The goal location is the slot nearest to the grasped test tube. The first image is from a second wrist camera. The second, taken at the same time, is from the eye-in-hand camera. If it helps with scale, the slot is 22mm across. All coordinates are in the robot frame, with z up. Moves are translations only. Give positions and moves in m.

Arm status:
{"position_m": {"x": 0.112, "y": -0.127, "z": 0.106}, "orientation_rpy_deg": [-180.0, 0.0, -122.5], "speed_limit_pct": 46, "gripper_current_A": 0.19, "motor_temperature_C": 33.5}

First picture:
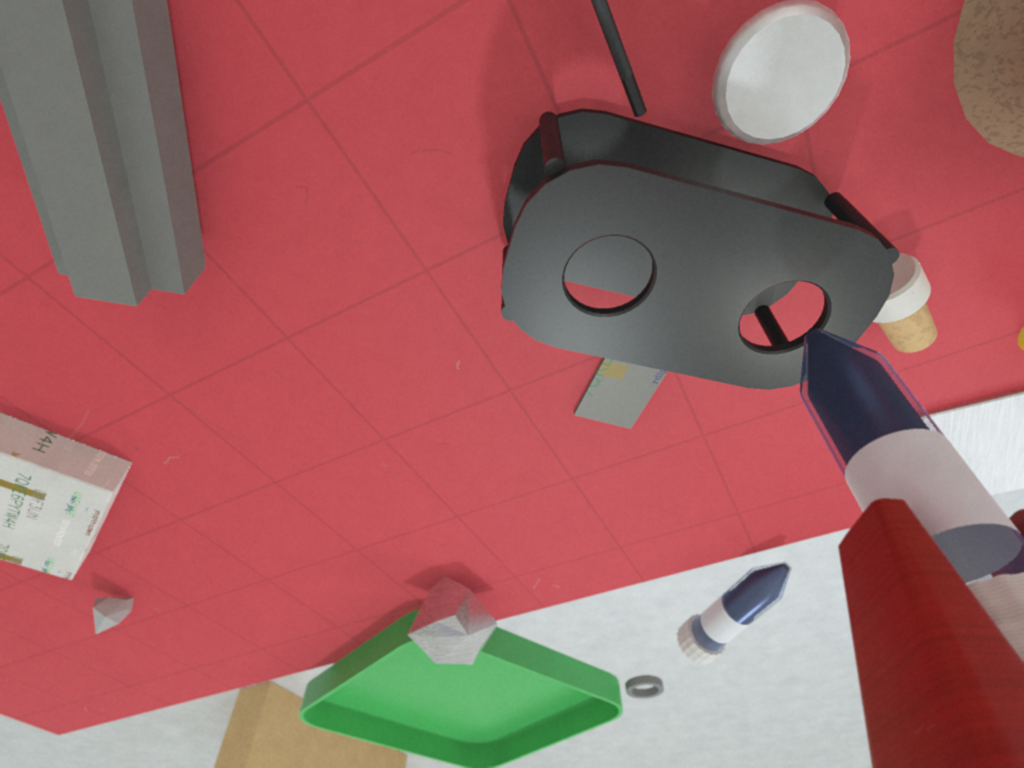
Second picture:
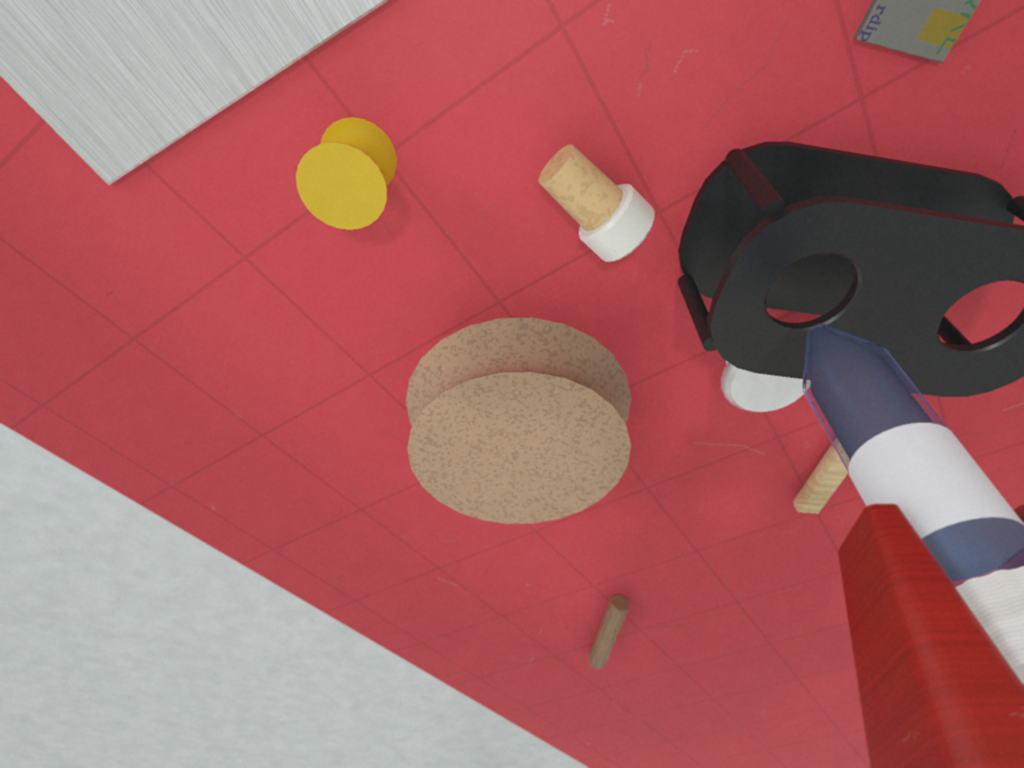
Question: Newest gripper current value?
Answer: 0.19 A
